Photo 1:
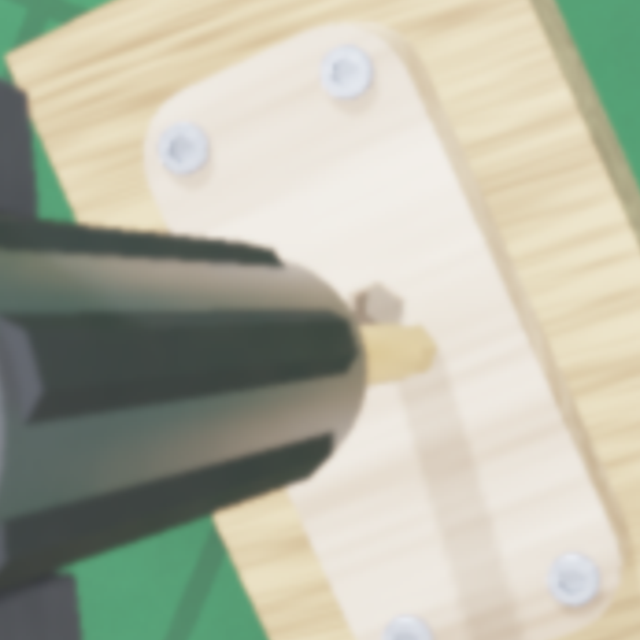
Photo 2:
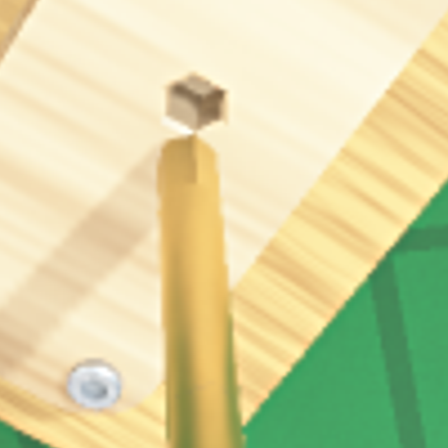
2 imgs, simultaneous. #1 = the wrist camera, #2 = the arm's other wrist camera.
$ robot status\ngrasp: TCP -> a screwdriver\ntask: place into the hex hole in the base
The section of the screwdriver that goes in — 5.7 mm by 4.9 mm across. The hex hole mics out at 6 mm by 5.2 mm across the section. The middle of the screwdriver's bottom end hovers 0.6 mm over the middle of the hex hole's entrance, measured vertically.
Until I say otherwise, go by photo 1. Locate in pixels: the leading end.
(412, 350)

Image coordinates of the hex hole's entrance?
(376, 314)

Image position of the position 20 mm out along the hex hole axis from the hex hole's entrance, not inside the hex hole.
(327, 352)

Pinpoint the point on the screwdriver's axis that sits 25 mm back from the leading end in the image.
(359, 357)

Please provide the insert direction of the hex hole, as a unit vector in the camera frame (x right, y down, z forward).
[0.26, -0.13, 0.96]

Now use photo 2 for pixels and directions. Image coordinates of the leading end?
(186, 158)

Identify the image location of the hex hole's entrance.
(193, 106)

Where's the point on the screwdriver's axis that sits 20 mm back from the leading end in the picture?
(193, 271)

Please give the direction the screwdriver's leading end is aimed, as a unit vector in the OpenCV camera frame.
[0.00, -0.57, 0.82]

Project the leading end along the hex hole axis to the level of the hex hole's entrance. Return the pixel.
(187, 155)

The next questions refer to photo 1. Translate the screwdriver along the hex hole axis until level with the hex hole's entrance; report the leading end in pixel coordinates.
(414, 349)

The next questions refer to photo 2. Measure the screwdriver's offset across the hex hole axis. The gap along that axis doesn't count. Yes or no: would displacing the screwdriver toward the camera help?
Yes

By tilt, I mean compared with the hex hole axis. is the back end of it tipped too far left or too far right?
right

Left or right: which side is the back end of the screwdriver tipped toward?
Right

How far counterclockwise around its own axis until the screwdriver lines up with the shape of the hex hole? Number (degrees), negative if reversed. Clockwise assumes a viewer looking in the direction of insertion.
14

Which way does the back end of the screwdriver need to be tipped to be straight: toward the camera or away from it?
The back end needs to be tipped away from the camera.

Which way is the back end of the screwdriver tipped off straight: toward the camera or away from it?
The back end is tipped toward the camera.

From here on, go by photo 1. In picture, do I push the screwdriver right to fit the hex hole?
No

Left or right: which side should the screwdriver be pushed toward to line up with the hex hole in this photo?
left
